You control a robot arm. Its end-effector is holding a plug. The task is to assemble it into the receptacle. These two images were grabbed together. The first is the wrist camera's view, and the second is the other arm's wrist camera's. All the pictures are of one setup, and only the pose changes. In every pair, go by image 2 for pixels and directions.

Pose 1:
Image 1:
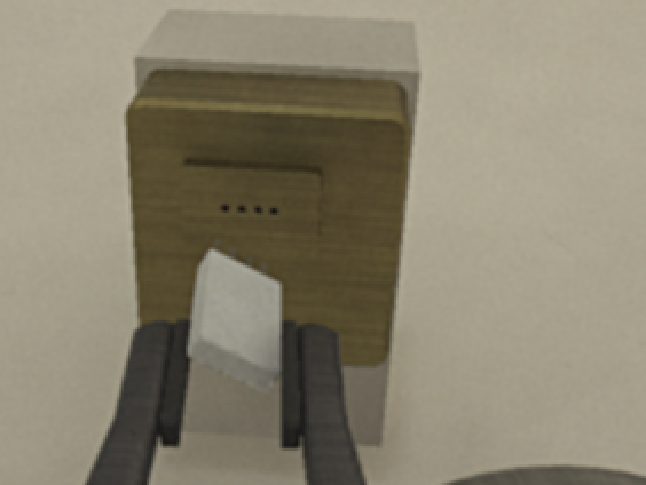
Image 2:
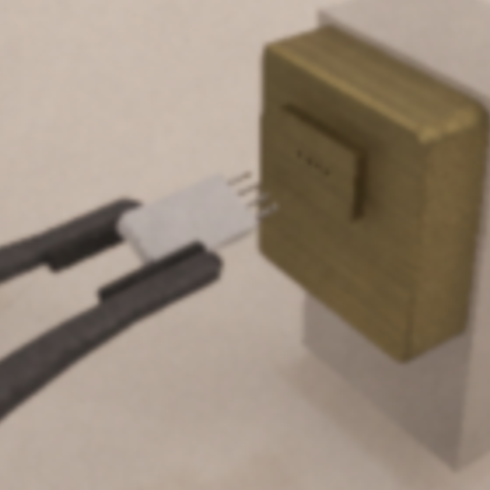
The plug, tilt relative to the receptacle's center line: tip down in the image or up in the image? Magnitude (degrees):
Up, 3°
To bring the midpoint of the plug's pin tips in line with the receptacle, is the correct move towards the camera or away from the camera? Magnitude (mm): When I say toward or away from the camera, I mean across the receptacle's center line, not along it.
Towards, 1 mm
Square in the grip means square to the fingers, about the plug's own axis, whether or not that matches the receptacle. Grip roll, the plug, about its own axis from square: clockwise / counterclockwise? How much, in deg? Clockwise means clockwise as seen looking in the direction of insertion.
Clockwise, 29°
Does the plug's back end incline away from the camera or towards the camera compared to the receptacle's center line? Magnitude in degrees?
Towards, 4°

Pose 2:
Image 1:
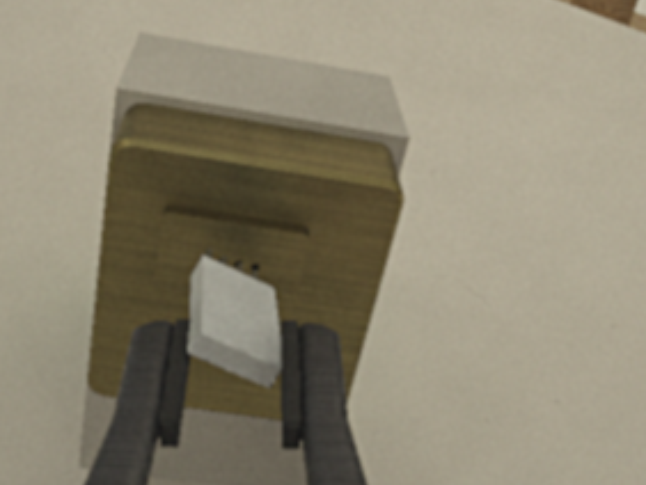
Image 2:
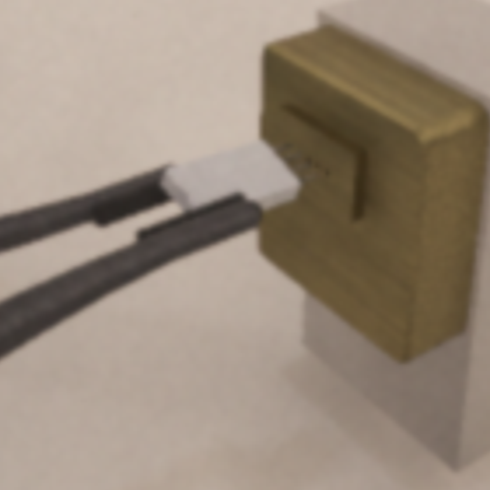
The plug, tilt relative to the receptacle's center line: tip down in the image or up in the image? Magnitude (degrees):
Down, 2°
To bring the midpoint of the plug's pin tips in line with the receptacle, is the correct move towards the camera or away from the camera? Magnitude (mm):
Away, 1 mm
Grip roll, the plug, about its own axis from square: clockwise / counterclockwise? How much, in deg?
Clockwise, 28°
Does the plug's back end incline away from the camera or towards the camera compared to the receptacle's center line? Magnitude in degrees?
Towards, 5°

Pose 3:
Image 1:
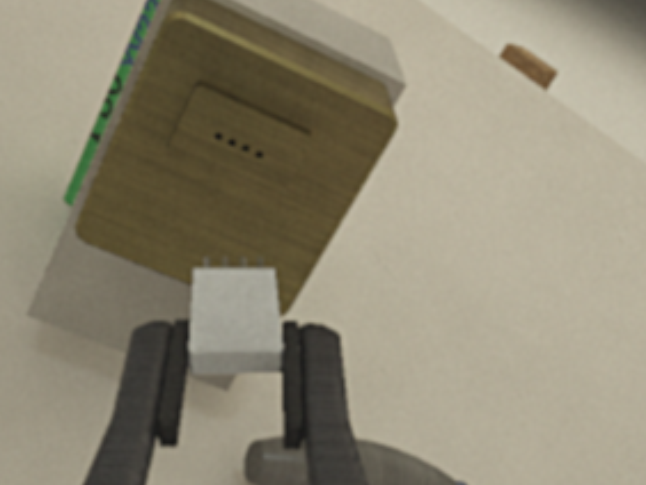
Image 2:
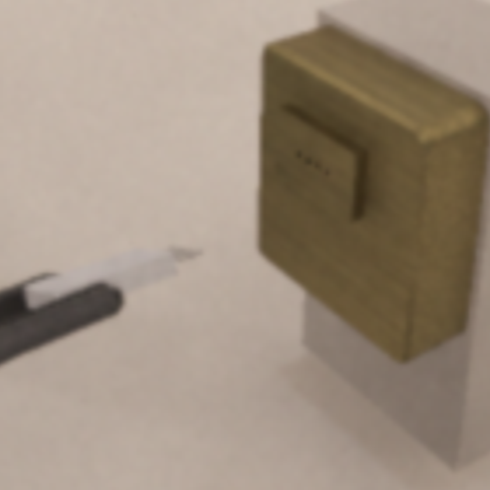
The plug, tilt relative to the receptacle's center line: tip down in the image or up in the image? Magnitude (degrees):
Down, 2°
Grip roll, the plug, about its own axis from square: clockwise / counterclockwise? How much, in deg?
0°
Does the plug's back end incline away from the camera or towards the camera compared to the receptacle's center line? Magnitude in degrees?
Towards, 3°

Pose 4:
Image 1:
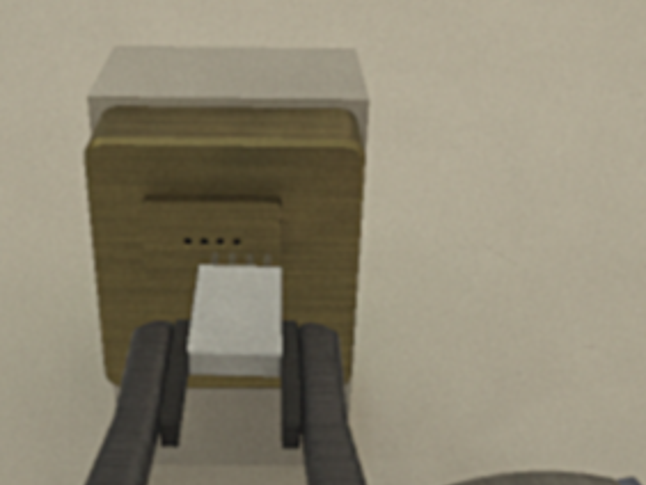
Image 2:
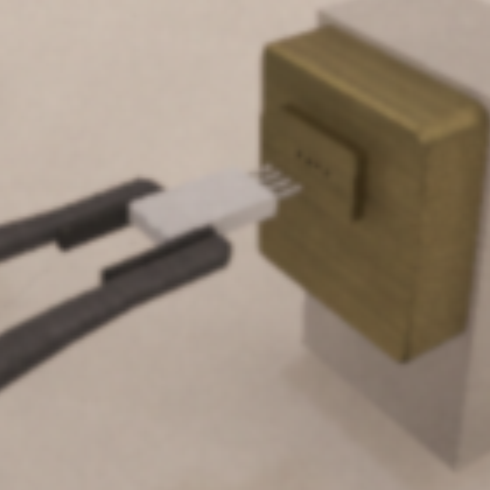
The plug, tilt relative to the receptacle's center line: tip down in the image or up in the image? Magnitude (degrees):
0°
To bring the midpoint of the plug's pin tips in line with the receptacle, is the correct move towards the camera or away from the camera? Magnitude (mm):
Away, 6 mm
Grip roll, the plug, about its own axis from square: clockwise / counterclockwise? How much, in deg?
Clockwise, 1°
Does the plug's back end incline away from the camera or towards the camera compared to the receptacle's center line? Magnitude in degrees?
0°

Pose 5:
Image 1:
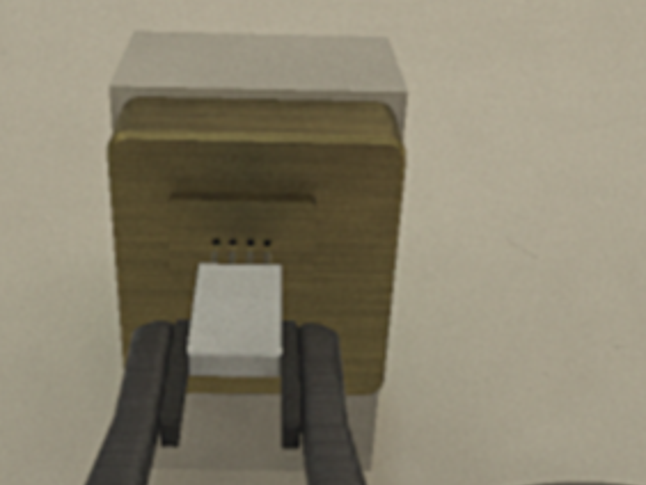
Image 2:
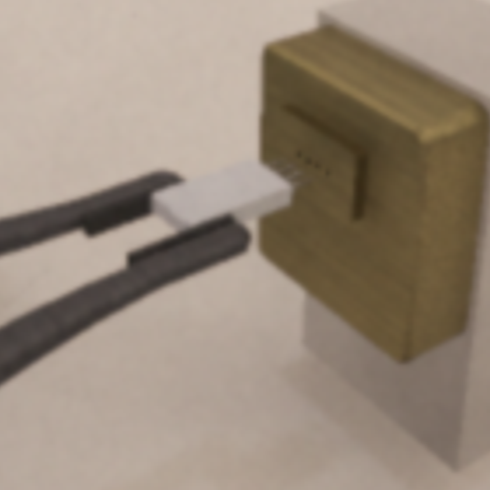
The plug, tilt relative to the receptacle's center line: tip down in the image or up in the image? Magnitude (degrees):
0°
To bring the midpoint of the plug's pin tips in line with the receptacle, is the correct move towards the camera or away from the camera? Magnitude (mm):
0 mm
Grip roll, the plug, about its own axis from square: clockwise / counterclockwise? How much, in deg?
0°
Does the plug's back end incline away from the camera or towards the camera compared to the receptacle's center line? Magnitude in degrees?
0°

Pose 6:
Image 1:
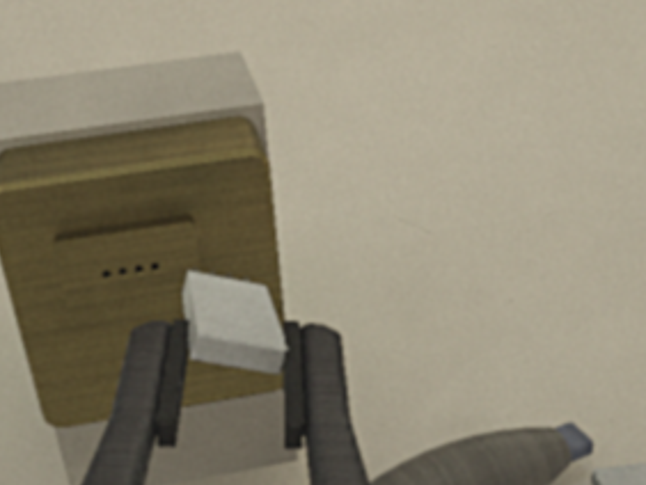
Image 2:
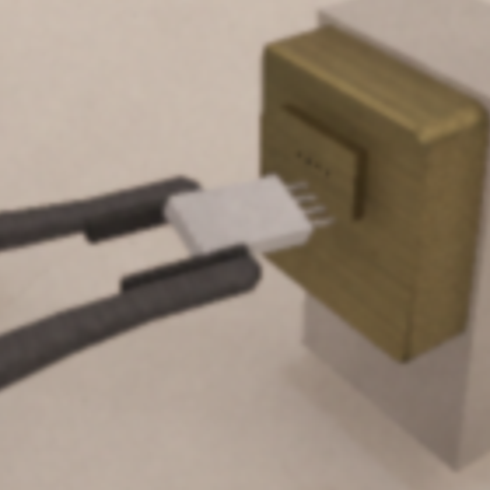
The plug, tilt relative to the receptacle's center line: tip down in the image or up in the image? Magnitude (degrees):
Down, 7°
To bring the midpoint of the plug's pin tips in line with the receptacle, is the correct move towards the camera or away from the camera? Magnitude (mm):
Away, 12 mm
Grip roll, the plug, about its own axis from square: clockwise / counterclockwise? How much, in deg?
Clockwise, 14°
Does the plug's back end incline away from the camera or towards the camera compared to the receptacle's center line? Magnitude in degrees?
Towards, 6°
